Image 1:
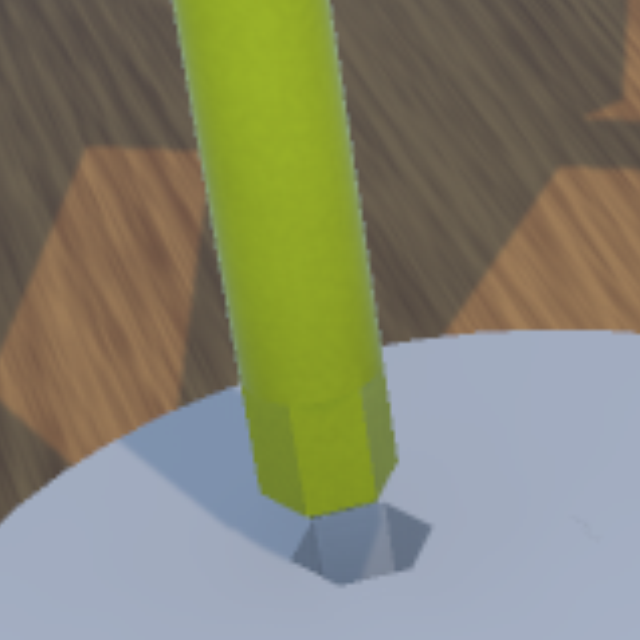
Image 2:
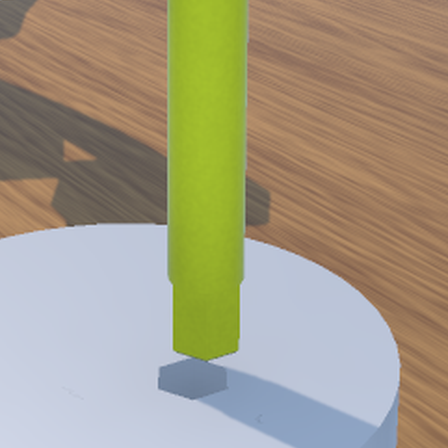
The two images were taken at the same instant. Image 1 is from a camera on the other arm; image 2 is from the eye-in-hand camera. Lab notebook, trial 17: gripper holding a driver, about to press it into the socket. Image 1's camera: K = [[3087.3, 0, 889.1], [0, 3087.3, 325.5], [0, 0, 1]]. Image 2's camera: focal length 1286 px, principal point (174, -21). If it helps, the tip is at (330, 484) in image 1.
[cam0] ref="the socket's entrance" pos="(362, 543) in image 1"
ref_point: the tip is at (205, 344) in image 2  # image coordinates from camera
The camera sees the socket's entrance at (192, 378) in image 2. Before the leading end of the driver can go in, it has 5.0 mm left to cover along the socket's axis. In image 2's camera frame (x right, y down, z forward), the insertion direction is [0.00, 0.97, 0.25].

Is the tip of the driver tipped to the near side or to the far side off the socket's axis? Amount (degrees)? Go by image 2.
0.0°
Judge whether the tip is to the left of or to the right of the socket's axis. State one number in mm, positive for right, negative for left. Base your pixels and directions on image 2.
1.7
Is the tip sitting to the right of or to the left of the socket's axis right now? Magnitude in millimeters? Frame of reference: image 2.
1.7 mm right
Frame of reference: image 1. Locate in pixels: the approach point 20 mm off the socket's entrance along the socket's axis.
(324, 305)
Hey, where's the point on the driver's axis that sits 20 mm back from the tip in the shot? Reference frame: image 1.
(290, 241)
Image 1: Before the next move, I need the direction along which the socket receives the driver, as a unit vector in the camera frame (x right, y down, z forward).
[0.04, 0.85, 0.52]
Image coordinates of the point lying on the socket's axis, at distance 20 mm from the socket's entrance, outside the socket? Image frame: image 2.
(193, 239)
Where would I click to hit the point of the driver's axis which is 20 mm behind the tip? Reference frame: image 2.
(206, 203)
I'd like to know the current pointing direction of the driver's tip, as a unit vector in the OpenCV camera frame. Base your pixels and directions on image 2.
[0.00, 0.97, 0.25]
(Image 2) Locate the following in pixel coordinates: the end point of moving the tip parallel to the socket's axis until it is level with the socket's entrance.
(205, 378)
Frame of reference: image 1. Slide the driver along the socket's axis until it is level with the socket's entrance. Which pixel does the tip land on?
(340, 541)
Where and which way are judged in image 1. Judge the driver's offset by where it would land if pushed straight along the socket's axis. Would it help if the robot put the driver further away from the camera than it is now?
No
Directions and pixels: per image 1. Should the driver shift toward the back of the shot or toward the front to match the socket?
Toward the front
